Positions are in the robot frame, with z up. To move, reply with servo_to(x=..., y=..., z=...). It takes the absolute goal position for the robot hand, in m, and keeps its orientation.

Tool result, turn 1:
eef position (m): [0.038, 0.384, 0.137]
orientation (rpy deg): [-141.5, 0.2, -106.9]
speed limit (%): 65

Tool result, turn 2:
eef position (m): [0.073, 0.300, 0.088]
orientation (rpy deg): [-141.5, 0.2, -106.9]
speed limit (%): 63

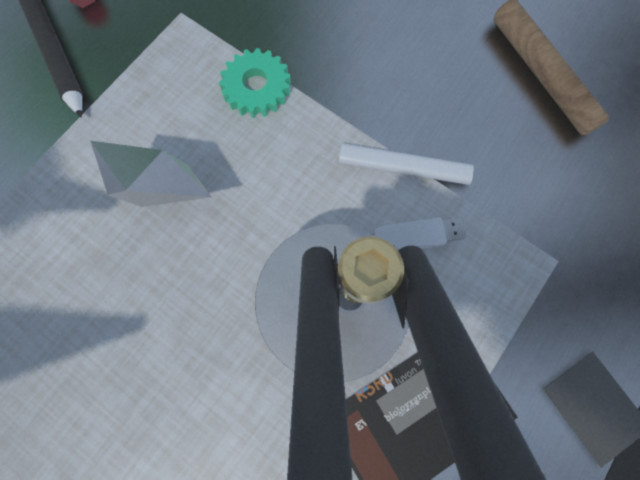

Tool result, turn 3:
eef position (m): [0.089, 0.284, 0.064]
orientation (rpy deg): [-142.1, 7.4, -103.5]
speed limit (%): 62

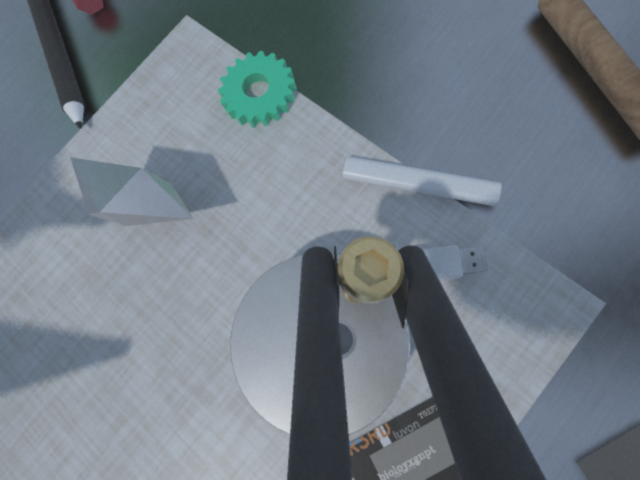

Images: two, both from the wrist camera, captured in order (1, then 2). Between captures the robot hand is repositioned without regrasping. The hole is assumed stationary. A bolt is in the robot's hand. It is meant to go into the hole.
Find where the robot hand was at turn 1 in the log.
[0.038, 0.384, 0.137]
